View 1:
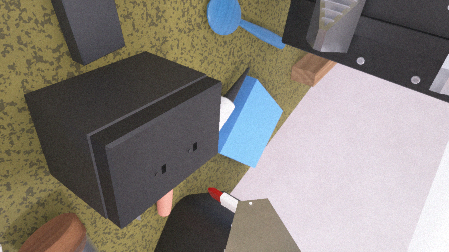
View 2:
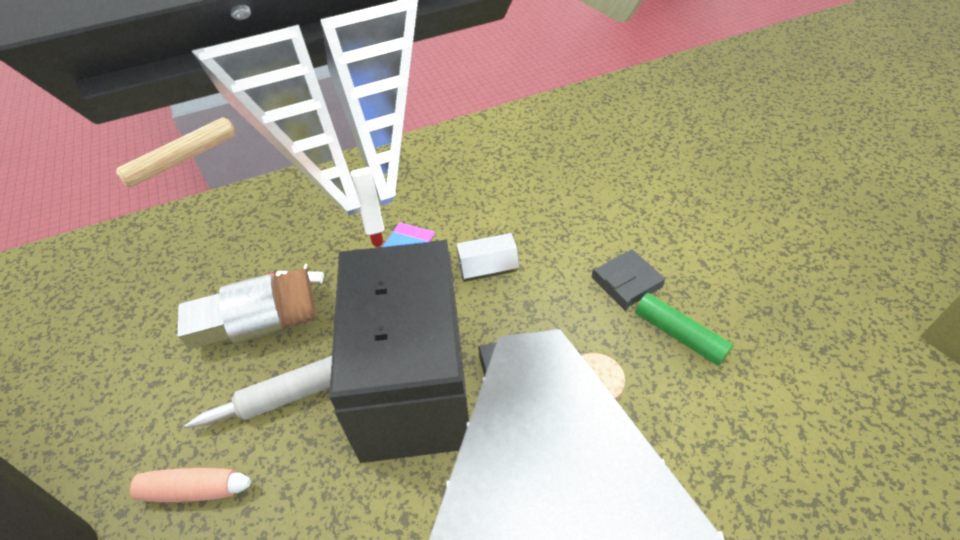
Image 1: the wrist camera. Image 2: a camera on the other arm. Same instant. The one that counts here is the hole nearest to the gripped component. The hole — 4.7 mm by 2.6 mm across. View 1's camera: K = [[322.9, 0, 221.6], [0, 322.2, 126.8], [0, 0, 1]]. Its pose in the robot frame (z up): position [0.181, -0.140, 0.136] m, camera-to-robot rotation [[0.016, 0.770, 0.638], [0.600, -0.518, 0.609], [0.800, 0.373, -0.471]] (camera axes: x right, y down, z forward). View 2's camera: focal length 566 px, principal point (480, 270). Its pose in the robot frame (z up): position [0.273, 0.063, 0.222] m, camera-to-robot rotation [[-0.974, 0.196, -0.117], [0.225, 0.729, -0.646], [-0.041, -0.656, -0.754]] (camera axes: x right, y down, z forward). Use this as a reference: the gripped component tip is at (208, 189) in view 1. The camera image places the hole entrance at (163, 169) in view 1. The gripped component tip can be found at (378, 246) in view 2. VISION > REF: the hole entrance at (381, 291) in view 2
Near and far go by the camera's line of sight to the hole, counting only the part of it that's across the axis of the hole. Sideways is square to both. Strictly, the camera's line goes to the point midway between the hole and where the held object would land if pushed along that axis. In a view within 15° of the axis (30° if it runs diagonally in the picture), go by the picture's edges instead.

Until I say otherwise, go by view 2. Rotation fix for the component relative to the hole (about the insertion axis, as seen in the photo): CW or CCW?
CW
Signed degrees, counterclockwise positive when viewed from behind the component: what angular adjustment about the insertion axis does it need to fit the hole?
-12
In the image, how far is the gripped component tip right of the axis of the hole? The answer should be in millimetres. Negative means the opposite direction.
+3.3
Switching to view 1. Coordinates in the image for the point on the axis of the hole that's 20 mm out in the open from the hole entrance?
(198, 190)
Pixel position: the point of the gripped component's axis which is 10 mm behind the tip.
(228, 202)
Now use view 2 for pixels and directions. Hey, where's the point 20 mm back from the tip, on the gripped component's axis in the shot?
(368, 201)
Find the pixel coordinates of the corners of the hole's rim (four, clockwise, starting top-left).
(374, 289), (387, 288), (387, 293), (374, 295)
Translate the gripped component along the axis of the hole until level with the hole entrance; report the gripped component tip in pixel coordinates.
(390, 291)
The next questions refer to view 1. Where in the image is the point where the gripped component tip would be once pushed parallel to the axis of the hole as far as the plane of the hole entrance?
(164, 163)
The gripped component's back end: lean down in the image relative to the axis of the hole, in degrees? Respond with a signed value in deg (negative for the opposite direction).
+2
